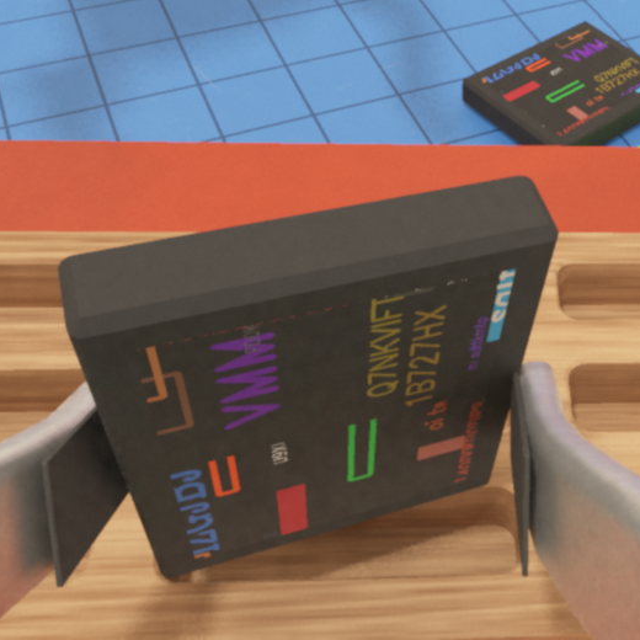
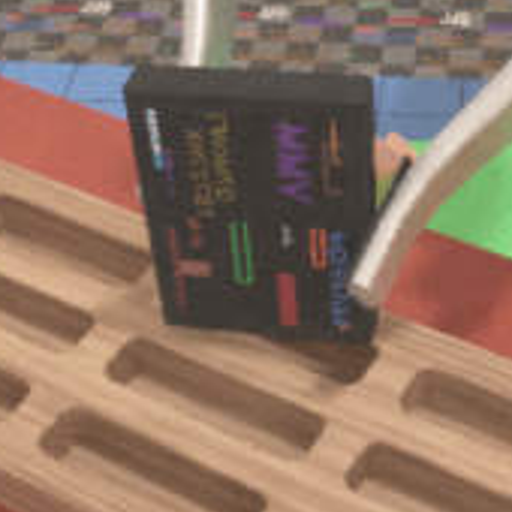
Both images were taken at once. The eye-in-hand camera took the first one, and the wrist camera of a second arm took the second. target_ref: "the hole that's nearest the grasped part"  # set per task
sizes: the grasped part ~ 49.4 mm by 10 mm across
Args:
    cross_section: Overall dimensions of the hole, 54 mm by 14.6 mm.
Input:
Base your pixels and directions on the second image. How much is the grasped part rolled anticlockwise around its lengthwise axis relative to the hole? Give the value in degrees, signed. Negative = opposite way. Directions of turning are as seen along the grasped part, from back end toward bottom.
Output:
18
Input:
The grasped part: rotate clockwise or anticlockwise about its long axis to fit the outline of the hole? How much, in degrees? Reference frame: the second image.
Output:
18 deg clockwise
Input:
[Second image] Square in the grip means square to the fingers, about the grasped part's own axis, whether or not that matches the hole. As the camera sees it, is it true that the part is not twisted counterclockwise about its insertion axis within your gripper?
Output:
No
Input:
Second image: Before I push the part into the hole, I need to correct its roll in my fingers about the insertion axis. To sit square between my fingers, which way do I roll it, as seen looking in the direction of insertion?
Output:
Clockwise
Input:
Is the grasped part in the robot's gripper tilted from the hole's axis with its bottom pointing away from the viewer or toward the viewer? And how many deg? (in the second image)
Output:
7 deg toward
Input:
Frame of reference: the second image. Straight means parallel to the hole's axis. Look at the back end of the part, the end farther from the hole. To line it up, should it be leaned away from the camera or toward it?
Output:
Toward it
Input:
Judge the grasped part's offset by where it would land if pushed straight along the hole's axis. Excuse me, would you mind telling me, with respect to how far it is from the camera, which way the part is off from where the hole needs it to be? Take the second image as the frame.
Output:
Too near the camera
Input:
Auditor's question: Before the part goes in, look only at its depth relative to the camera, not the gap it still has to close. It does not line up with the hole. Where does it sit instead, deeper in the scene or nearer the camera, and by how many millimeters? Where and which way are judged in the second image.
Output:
Nearer the camera, 4 mm
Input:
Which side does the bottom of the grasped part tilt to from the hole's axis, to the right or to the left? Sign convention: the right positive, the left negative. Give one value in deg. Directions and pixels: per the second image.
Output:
1
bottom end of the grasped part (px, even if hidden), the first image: [328, 502]
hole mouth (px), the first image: [345, 530]
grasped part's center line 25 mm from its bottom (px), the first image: [327, 422]
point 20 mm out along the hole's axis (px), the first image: [334, 460]
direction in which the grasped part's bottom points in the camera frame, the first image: [-0.16, 0.61, 0.78]
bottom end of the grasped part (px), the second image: [270, 325]
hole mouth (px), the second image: [269, 324]
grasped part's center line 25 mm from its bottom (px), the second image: [261, 237]
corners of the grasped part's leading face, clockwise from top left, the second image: [179, 306], [372, 325], [366, 346], [170, 326]
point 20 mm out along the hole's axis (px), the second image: [264, 263]
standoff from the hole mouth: 0.004 m
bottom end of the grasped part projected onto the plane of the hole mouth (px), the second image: [271, 336]
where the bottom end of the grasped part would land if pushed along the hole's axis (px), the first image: [330, 514]
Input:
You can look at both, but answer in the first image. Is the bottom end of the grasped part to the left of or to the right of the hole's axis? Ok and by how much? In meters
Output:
0.002 m left
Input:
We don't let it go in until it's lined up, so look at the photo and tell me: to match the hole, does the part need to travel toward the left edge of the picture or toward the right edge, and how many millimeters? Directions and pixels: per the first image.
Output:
Toward the right edge, 2 mm
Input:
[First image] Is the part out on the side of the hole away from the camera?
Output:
Yes
